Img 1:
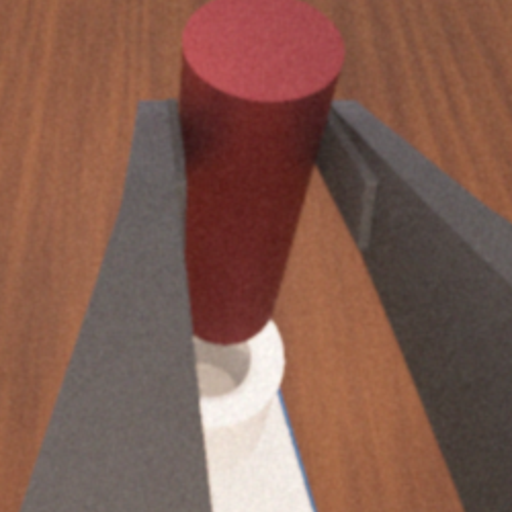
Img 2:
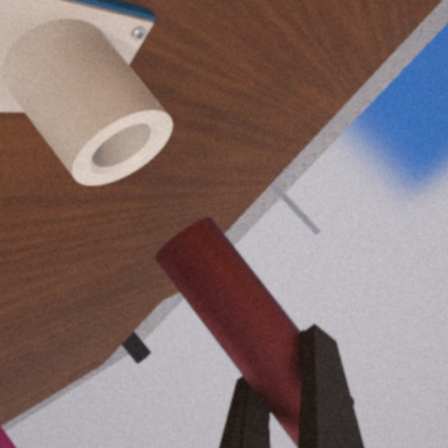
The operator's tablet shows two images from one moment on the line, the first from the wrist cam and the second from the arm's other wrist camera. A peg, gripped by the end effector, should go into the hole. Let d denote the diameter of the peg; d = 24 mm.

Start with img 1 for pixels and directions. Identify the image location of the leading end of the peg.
(222, 296)
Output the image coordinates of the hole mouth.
(208, 351)
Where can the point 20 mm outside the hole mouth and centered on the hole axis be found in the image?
(213, 318)
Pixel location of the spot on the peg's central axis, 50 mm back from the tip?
(244, 159)
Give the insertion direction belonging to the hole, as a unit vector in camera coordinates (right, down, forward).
[0.00, 0.65, 0.76]
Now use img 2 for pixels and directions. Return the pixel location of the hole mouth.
(125, 149)
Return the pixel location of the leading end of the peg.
(184, 238)
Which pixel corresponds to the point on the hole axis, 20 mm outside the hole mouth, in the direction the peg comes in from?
(157, 191)
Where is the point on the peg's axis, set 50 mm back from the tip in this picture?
(273, 354)
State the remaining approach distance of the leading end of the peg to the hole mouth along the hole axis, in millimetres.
41.1 mm
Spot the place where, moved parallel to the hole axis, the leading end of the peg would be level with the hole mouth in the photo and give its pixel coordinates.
(115, 149)
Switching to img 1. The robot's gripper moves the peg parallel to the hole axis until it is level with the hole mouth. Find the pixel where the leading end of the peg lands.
(210, 369)
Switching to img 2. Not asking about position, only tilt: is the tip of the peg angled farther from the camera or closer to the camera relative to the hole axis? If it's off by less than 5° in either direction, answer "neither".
neither
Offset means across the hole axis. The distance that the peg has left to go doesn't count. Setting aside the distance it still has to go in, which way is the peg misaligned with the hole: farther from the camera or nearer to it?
Nearer
